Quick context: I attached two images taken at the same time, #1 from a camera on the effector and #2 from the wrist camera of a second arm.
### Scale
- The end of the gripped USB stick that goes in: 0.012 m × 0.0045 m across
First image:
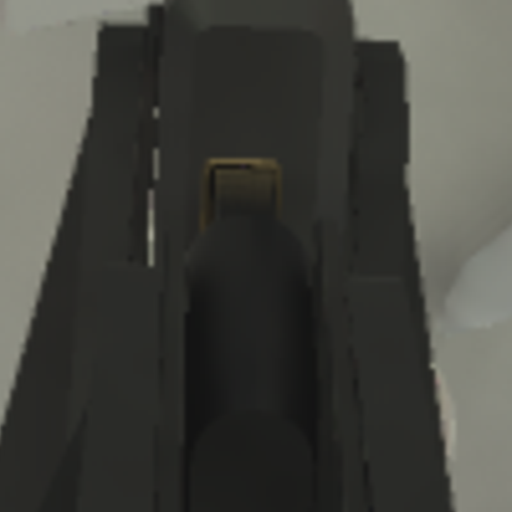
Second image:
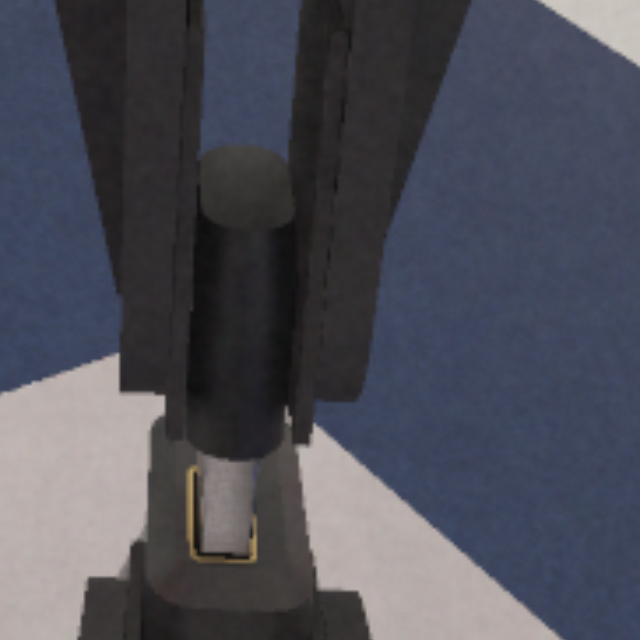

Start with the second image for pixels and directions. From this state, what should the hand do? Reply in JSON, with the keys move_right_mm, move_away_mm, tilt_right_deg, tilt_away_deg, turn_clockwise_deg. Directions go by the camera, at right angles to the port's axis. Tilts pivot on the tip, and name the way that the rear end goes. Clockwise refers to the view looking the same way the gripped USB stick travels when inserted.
{"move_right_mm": -0.2, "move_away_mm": 0.0, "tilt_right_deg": 0, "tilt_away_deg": 0, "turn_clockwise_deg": 0}
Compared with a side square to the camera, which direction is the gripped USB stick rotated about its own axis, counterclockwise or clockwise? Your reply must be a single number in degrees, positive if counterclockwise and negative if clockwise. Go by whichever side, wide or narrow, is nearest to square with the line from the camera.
4
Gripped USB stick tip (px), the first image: (241, 240)
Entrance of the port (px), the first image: (239, 239)
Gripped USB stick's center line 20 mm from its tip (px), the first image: (245, 397)
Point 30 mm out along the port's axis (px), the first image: (244, 489)
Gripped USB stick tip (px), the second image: (223, 511)
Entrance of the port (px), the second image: (221, 512)
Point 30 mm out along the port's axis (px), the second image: (240, 220)
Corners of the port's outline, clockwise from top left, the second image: (192, 469), (246, 471), (252, 560), (194, 557)
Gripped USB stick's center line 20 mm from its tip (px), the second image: (236, 322)
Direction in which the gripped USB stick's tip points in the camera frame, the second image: [-0.03, 0.92, 0.40]
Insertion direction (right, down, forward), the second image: [-0.03, 0.92, 0.40]
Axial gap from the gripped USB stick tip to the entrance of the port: 0 mm
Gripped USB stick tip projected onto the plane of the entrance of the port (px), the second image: (223, 512)
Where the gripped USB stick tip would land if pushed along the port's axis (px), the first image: (241, 239)
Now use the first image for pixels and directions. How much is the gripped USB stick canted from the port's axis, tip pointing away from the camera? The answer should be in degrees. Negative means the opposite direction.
0
